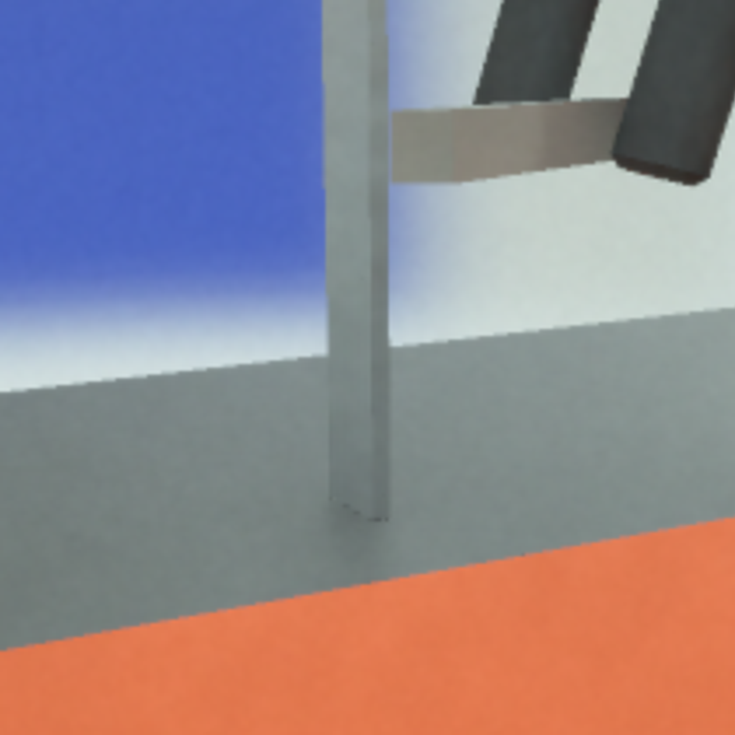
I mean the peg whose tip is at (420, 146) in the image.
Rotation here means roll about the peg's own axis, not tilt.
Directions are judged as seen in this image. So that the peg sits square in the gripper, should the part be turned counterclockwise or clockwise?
Clockwise
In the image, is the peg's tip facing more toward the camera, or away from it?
Toward
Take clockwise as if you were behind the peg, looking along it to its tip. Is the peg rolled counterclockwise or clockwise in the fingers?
Clockwise
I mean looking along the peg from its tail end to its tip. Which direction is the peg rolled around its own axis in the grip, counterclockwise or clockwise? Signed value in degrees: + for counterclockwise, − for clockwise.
-11
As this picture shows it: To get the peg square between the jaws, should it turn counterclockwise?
No
